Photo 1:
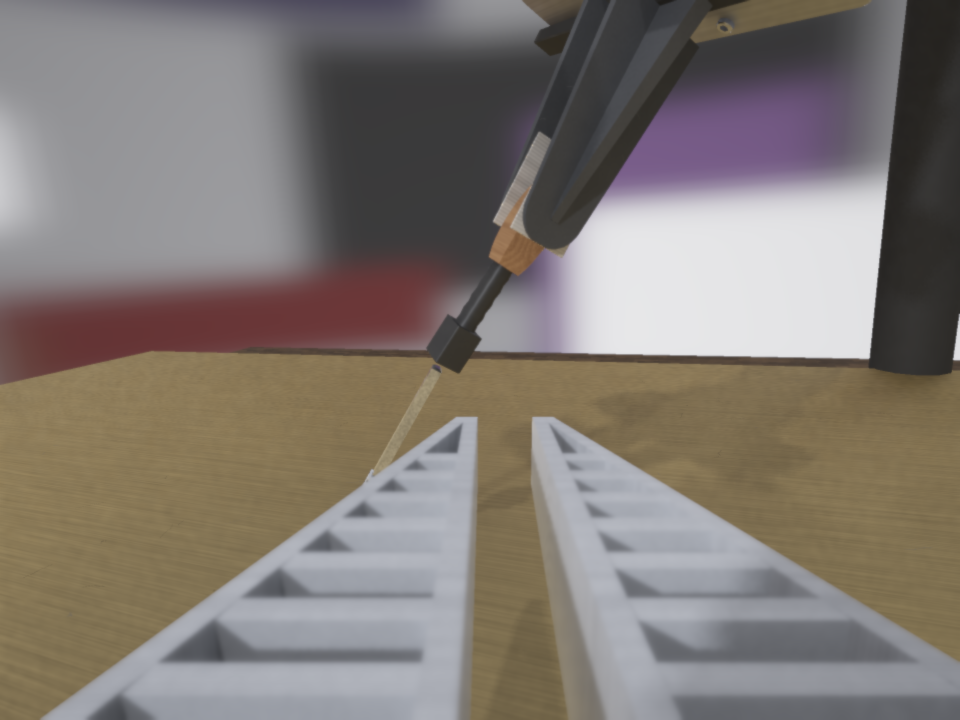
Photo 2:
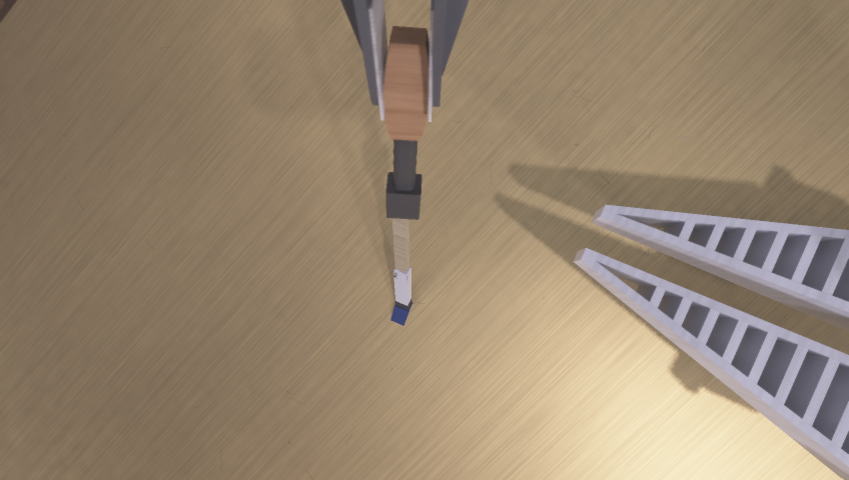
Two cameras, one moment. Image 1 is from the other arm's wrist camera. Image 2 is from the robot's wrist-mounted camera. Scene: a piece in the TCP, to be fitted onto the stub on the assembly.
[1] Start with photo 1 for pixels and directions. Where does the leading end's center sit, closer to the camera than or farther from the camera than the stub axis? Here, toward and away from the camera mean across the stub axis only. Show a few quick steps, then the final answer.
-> Photo 1: leading end at (442, 361), stub at (438, 366)
Photo 2: leading end at (403, 208), stub at (400, 212)
Let g be the gap along the axis, d the offset away from photo 1's camera, and s the offset to the right in photo 1
s ≈ 0.3 mm
In photo 1 it looks 2.4 mm out along the axis: 0.98 g + 0.21 d = 2.4
In photo 2 it looks 1.2 mm across the axis (right is positive): -0.85 d + 0.53 s = 1.2
Solving: g = 2.7 mm, d = -1.2 mm
=> closer
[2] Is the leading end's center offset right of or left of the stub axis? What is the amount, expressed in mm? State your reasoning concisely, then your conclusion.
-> Leading end at (442, 361), stub at (438, 366)
Gap along the axis ≈ 2.7 mm
Pushed straight on, it lands at (438, 368)
Its miss has a component of 0.8 px right
Scale that way ≈ 2.95 px/mm
Offset = 0.8 / 2.95 = 0.3 mm
=> right, 0.3 mm
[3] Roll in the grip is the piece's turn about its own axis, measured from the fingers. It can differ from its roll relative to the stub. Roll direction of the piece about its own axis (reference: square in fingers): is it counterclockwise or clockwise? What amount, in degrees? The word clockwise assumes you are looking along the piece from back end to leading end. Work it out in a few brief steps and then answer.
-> Across its leading end, its midline runs from (429, 355) to (454, 367)
Square in the fingers, that would run from (429, 355) to (454, 367)
So it's rolled about 0°
=> 0°
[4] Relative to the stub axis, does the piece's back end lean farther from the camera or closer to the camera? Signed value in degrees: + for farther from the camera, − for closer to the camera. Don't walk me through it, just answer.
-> 0
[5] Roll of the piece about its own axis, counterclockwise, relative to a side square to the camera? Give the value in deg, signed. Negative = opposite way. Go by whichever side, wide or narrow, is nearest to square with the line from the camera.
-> 27
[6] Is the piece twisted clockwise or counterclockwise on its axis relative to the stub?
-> counterclockwise
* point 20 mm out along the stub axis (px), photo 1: (466, 316)
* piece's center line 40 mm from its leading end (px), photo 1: (507, 260)
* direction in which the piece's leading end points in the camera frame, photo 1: [-0.54, 0.83, 0.15]
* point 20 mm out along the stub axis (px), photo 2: (399, 178)
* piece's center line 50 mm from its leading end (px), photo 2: (407, 96)
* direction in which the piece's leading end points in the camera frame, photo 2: [-0.06, 0.58, 0.81]
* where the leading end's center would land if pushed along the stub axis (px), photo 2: (403, 213)
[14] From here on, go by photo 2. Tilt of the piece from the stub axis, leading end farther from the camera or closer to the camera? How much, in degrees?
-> closer, 3°
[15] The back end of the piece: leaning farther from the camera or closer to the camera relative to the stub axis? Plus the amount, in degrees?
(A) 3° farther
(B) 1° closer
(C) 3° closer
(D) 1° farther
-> A
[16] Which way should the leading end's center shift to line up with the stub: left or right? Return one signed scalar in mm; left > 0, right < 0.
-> 1.2
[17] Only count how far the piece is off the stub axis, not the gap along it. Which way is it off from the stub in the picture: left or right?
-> Right
